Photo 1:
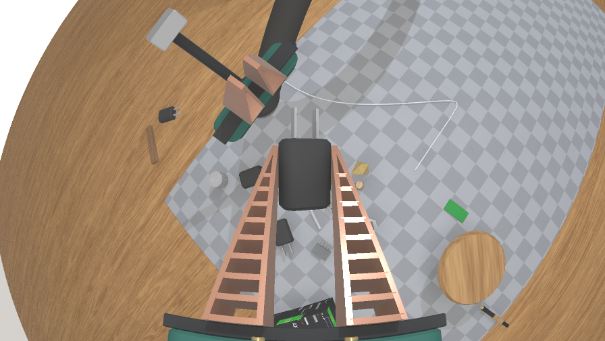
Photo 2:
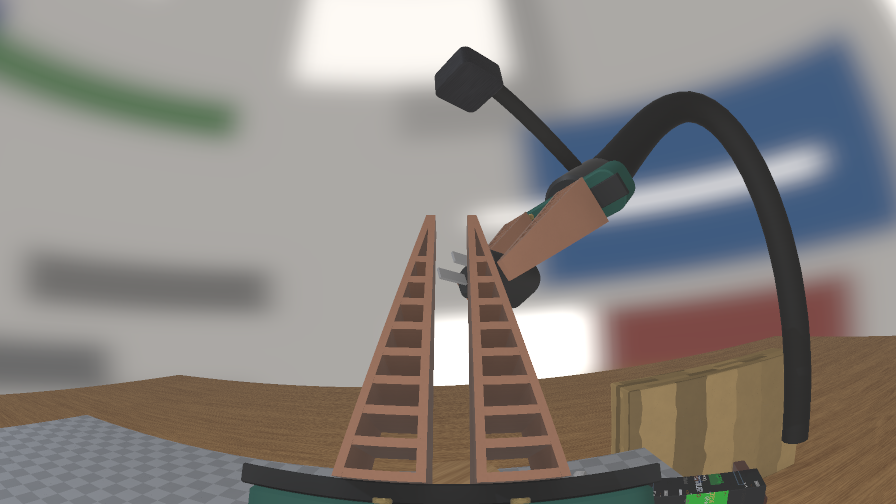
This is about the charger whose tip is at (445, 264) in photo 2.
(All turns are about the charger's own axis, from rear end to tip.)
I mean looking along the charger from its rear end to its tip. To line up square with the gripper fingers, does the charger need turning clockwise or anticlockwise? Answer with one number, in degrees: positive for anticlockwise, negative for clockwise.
19.0
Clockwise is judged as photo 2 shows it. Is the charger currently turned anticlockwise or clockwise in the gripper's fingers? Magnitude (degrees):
Anticlockwise, 19.0°
